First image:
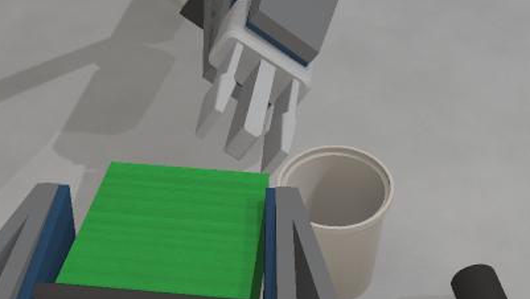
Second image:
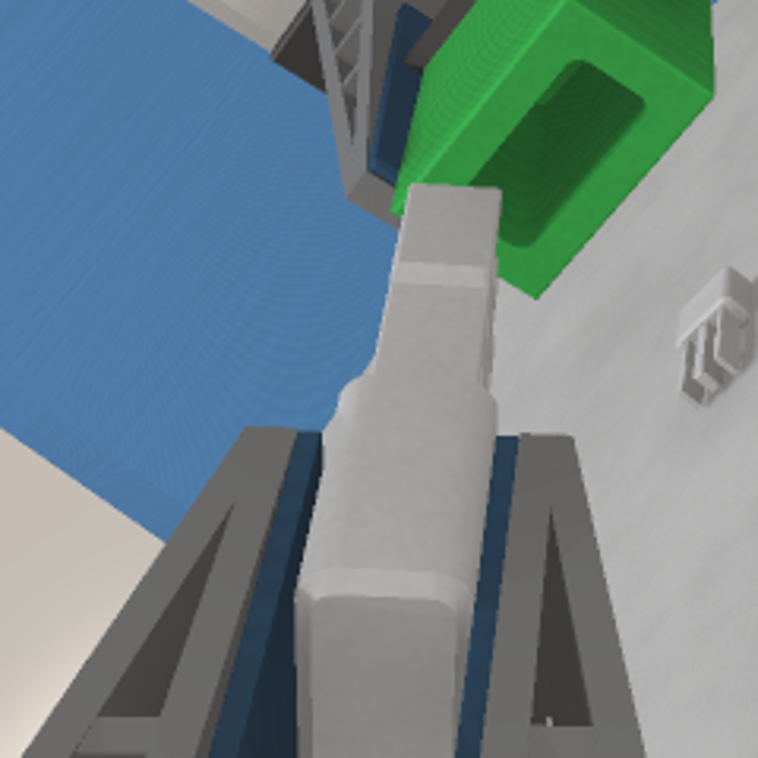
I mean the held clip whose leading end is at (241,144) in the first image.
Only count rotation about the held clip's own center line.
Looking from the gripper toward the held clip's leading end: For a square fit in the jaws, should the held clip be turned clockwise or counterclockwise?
Counterclockwise
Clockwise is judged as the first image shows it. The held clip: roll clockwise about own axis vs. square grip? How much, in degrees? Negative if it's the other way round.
-3
